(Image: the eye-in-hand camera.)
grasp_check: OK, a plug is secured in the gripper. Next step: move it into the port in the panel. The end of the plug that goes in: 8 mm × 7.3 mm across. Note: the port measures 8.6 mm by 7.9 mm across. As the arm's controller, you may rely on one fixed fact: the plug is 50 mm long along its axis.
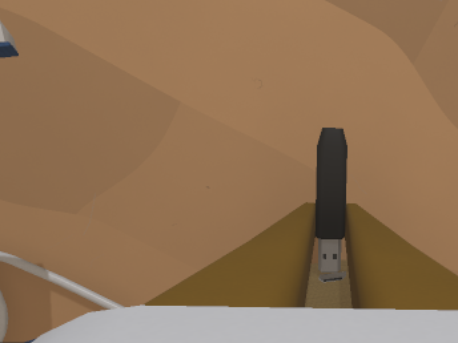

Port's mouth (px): (332, 277)
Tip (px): (329, 269)
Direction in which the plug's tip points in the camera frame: [-0.03, 0.99, 0.10]
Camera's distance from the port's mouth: 18.0 cm
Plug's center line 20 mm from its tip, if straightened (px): (321, 213)
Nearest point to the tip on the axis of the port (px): (331, 271)
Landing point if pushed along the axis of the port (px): (330, 275)
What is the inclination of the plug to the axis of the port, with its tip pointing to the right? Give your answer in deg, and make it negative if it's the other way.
-9
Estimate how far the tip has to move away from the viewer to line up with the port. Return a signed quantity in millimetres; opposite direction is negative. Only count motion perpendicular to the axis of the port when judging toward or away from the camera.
-3
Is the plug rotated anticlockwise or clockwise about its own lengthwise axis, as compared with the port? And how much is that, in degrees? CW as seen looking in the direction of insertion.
Unclear from this view: somewhere between 21° clockwise and 7° anticlockwise. I'd look again from closer, or from another side.
